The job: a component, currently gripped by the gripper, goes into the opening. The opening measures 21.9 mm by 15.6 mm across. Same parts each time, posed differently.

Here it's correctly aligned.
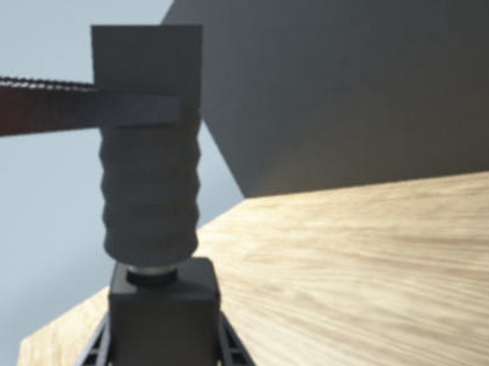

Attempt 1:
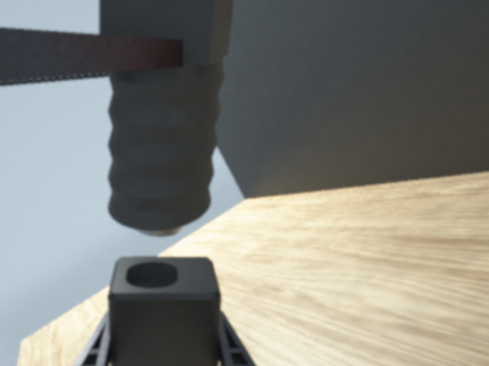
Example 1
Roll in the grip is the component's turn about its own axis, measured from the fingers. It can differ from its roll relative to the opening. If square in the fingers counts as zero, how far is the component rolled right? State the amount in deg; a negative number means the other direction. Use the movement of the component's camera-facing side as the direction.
0
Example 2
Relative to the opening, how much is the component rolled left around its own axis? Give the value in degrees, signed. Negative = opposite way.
+14
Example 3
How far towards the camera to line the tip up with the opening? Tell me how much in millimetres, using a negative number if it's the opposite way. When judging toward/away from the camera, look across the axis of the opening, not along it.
+0.5
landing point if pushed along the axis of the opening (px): [160, 273]

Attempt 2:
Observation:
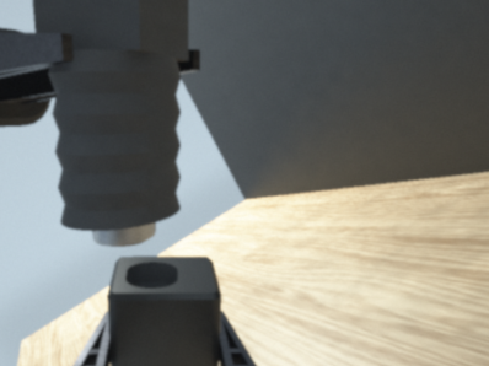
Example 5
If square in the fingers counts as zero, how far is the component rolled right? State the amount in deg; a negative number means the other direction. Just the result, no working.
+20
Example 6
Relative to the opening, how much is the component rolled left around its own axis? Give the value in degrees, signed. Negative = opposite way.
+21
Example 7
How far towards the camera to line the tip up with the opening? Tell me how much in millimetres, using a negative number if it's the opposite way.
-9.4
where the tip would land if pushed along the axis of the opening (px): [126, 287]

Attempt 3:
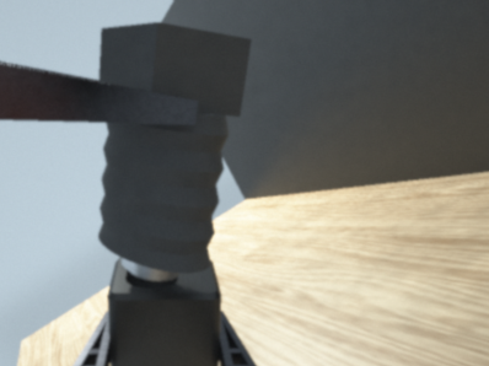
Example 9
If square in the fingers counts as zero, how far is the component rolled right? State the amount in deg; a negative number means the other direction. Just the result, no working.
+30
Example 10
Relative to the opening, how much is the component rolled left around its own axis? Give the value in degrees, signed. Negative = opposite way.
-28
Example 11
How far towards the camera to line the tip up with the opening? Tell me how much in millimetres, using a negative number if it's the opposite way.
-3.7
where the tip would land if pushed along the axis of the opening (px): [149, 278]

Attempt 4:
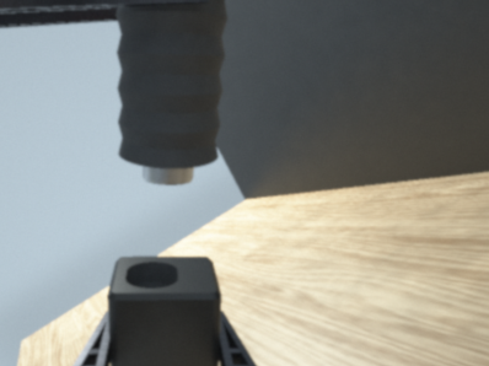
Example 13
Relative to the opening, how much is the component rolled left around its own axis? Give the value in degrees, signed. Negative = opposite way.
0
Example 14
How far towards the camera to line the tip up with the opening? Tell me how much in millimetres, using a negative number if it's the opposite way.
+4.1
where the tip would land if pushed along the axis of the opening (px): [167, 269]
